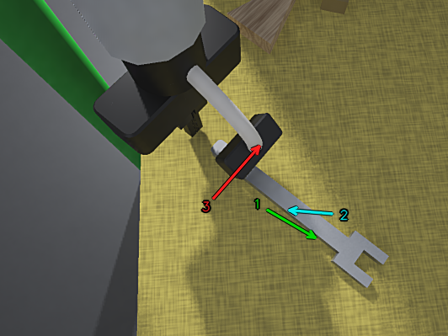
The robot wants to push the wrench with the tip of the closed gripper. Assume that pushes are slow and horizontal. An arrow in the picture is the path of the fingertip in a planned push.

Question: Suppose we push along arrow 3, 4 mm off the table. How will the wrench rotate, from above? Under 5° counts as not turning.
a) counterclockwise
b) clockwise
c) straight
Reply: b
